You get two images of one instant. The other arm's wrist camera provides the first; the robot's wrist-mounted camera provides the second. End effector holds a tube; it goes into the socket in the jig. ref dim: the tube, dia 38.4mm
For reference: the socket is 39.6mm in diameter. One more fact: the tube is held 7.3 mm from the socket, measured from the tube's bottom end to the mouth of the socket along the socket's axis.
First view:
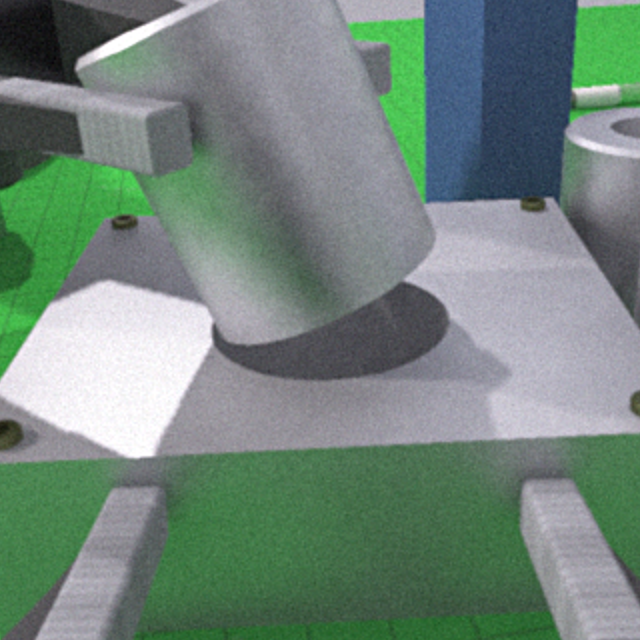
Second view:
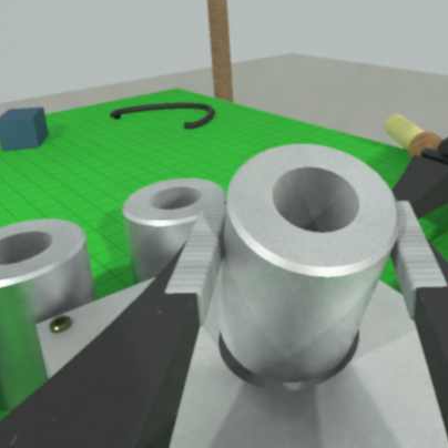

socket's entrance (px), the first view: [330, 320]
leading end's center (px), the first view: [326, 279]
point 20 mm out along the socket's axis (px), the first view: [323, 205]
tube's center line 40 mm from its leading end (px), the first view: [212, 43]
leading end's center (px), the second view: [288, 310]
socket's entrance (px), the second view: [289, 331]
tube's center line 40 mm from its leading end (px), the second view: [311, 215]
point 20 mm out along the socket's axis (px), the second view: [287, 271]
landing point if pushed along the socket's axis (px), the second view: [289, 332]
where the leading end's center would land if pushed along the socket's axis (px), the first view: [329, 319]
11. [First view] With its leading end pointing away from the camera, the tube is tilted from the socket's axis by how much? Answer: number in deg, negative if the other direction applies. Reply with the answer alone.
-5.2
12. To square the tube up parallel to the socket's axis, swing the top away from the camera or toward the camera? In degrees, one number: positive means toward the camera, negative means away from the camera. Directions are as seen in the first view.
+5.2
